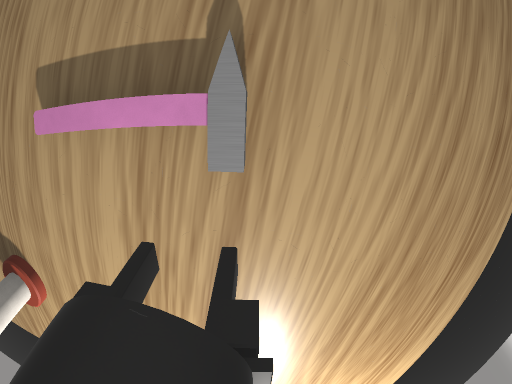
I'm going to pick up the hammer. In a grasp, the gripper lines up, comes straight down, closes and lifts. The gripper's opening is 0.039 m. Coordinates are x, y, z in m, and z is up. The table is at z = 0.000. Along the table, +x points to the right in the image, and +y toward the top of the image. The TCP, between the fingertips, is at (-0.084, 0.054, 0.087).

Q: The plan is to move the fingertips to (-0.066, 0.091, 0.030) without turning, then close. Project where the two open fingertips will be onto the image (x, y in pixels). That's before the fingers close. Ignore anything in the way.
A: (200, 168) and (254, 169)

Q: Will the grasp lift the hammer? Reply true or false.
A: false

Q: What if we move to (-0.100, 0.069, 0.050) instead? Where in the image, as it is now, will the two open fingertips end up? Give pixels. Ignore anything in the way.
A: (152, 207) and (205, 209)

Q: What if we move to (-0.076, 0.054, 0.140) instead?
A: (138, 323) and (228, 333)

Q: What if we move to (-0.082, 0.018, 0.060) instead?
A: (182, 274) and (233, 278)

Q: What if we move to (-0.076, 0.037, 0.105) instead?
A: (166, 298) and (235, 303)
